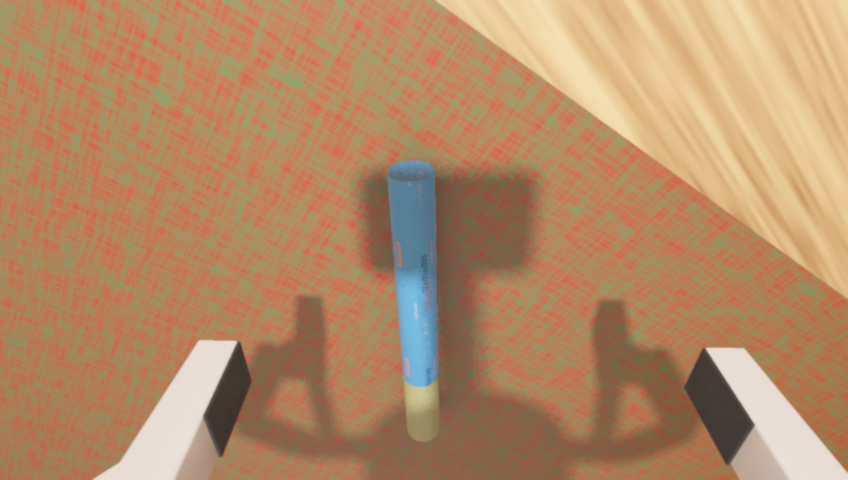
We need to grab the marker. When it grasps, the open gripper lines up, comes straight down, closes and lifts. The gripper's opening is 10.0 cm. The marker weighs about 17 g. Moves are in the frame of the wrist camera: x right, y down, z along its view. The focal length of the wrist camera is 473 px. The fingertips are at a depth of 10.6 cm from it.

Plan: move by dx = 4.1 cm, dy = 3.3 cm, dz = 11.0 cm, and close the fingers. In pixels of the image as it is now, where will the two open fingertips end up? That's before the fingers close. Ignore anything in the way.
[425, 370] and [644, 374]

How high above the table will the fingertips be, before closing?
0.6 cm

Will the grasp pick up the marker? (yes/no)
no

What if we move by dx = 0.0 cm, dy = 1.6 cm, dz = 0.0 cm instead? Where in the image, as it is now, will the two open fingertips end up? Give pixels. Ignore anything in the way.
[245, 434] and [691, 441]

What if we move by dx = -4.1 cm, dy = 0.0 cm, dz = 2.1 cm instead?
[123, 340] and [496, 346]

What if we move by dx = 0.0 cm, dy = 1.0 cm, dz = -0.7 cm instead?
[235, 420] and [715, 427]
